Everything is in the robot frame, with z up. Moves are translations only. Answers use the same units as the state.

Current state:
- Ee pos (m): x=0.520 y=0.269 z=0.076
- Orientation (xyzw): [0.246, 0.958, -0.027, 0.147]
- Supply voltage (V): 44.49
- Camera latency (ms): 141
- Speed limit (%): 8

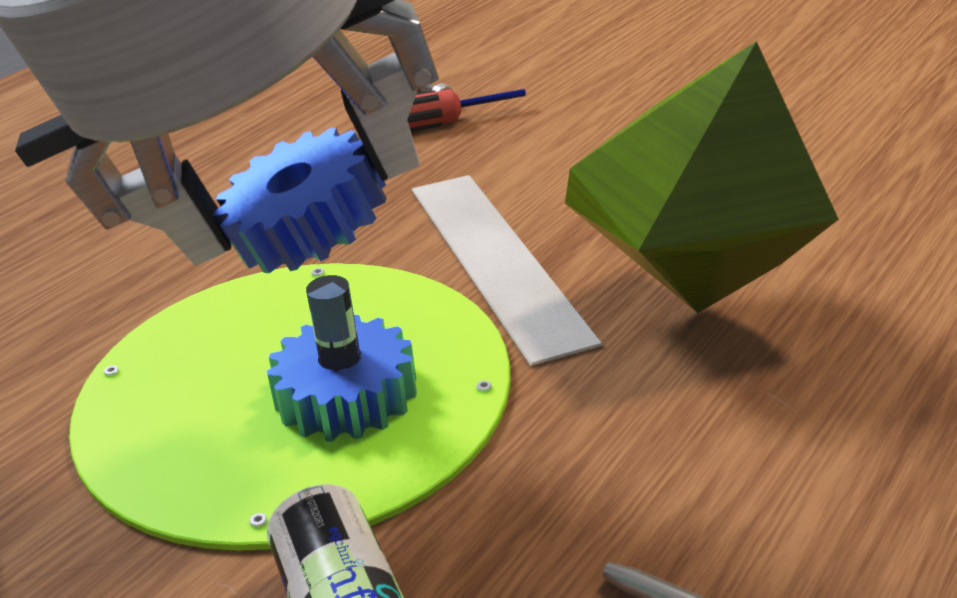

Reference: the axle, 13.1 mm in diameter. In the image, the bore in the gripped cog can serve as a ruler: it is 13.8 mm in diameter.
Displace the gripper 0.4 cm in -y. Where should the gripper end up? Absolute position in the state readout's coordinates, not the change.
x=0.520 y=0.265 z=0.076
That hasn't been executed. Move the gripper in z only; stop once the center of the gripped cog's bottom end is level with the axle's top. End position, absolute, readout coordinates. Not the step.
x=0.520 y=0.269 z=0.049
